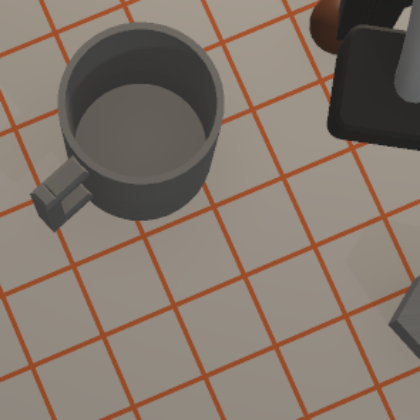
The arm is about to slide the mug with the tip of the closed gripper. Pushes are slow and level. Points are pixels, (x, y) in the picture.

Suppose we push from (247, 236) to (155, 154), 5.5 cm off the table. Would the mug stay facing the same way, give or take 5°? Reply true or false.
true
